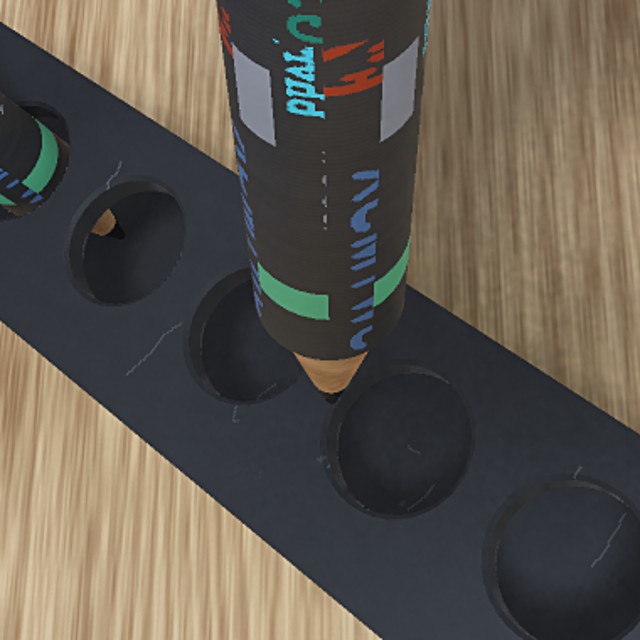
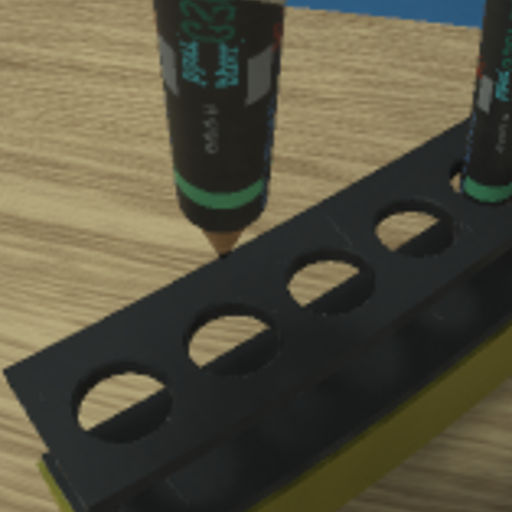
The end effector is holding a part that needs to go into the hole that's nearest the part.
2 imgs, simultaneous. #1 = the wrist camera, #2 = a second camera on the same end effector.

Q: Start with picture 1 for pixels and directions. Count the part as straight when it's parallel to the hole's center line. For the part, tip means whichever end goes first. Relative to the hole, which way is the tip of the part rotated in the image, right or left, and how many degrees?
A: Left, 19.5 degrees
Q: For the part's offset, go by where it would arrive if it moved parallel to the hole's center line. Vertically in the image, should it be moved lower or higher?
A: Higher
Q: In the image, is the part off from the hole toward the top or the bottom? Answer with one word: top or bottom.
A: bottom
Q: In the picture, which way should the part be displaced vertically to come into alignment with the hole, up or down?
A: Up
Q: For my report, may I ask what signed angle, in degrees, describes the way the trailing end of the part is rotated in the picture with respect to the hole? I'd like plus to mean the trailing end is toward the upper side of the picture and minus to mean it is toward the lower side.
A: +8.6°
